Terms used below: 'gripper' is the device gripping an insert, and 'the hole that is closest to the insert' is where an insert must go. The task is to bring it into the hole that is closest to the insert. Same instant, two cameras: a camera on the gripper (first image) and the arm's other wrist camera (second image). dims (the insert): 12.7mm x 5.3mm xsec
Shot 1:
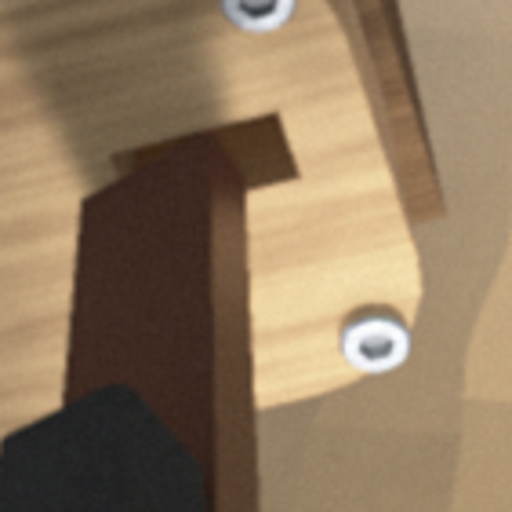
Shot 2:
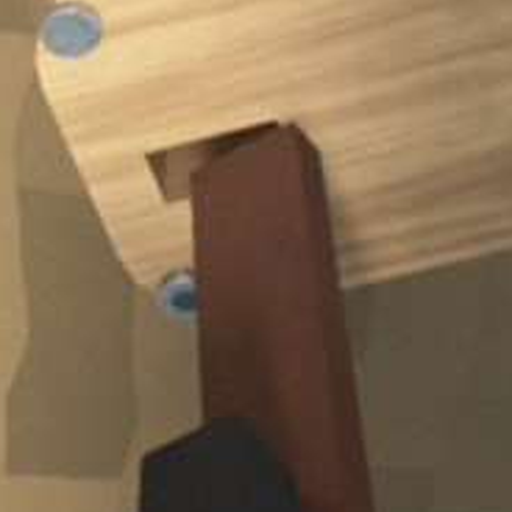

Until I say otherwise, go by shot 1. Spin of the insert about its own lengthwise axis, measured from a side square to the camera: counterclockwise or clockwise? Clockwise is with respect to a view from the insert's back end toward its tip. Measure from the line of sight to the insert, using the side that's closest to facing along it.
counterclockwise

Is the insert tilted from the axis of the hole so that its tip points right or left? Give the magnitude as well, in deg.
1.9 deg right

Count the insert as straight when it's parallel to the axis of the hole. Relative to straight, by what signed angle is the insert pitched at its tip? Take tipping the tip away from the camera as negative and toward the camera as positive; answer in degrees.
-6.5°

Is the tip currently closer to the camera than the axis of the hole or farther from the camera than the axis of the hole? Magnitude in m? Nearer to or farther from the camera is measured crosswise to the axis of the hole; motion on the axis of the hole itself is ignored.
0.0010 m farther

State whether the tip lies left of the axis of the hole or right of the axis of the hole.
left

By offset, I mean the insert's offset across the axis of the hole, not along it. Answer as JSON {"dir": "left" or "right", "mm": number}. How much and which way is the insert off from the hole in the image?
{"dir": "left", "mm": 3.6}

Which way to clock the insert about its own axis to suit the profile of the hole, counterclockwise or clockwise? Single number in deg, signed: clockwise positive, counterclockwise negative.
+15.6

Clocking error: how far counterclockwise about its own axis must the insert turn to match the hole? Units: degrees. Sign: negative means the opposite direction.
-15.6
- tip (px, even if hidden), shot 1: (162, 182)
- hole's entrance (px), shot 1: (205, 166)
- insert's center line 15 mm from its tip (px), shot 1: (159, 299)
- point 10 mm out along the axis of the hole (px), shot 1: (211, 252)
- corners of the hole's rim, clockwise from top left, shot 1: (109, 153), (278, 110), (301, 178), (134, 219)
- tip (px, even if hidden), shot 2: (254, 155)
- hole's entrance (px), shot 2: (220, 162)
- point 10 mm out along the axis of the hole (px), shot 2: (221, 229)
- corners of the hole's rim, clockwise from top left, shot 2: (143, 153), (276, 118), (295, 170), (165, 204)
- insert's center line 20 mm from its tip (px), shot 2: (270, 315)
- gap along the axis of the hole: 0.0005 m
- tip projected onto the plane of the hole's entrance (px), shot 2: (253, 152)
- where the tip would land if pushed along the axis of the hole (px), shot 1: (162, 178)

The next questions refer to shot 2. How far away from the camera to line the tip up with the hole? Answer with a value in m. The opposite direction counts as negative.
+0.0011

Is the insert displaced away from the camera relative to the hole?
No

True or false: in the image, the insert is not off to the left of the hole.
True

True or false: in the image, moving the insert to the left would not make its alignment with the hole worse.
True
